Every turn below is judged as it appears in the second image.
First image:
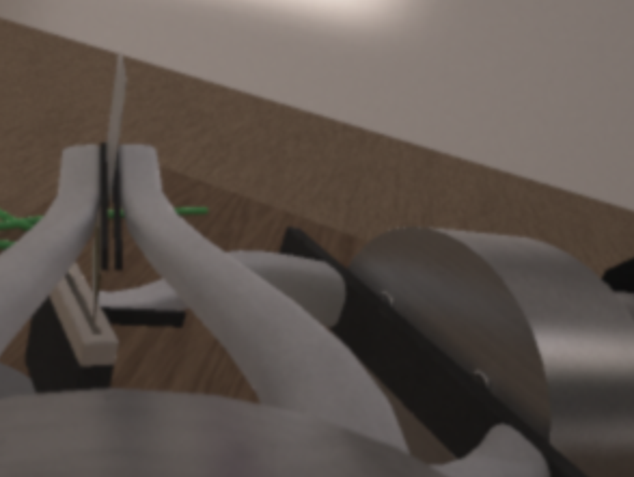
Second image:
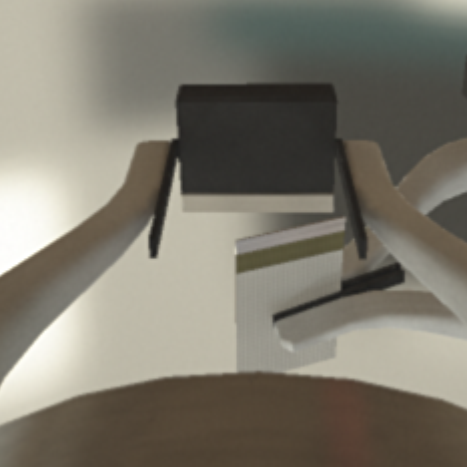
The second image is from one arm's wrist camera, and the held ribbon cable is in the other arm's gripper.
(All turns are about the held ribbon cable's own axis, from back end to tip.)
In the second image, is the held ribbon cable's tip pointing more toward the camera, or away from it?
Toward
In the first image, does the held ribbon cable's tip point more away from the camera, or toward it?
Away
